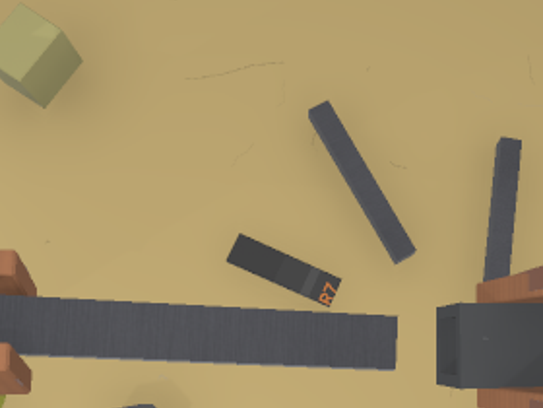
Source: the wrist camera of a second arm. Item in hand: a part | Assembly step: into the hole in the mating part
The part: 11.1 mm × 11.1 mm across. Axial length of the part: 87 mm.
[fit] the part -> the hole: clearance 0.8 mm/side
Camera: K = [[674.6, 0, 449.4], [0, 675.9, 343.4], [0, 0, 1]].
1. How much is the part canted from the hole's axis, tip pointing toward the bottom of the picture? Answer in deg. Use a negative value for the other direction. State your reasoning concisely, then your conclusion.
Tip at (394, 344)
50 mm back along its center line: (149, 332)
If it were straight, that would be at (141, 346)
The difference has a component of 13.7 px toward the top of the picture
At about 5.04 px/mm, that's 13.7 / 5.04 = 2.7 mm
Its rear end leans asin(2.7 / 50) = 3° that way, so its tip points toward the bottom of the picture
So: 3
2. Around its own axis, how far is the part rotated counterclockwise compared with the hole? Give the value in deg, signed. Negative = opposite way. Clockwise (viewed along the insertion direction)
4
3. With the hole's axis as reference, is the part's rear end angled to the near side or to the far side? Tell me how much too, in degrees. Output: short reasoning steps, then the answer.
If it were straight, the part would be seen about 78° from end-on
It's seen about 86° from end-on
Its rear end leans 86 - 78 = 8° to the far side, so its tip points to the near side
So: Far side, 8°
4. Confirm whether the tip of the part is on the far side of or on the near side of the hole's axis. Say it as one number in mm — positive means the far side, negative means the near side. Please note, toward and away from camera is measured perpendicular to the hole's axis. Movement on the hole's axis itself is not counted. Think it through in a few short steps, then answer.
Tip at (394, 344), hole at (447, 345)
Gap along the axis ≈ 12.9 mm
Pushed straight in, it lands at (452, 344)
Its miss has a component of 4.5 px to the near side
Scale that way ≈ 1.32 px/mm
Offset = 4.5 / 1.32 = 3.4 mm
So: -3.4
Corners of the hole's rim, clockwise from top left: (439, 318), (455, 316), (456, 375), (440, 373)
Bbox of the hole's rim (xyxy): [439, 316, 456, 375]
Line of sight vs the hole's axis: 73°
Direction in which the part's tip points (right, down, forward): [0.99, 0.05, 0.15]
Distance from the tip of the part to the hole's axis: 3.5 mm
